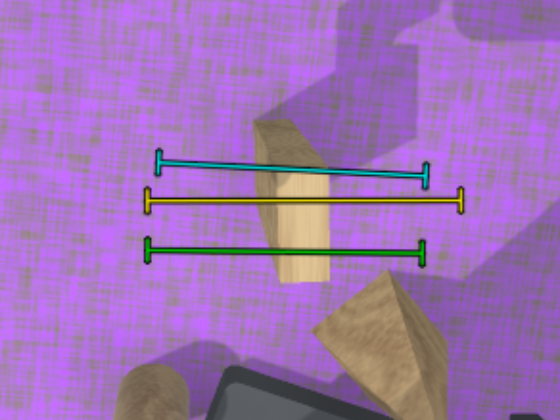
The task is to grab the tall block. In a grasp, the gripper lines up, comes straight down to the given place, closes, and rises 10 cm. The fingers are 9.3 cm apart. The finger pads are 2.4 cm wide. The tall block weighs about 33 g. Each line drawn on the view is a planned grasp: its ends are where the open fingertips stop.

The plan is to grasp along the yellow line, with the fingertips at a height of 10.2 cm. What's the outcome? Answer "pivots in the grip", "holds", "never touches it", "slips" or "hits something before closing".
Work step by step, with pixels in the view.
Open fingertips: (147, 200) and (460, 200)
Way in: clear.
Between the pads: nothing. They close 0.2 cm short of it.
Answer: never touches it
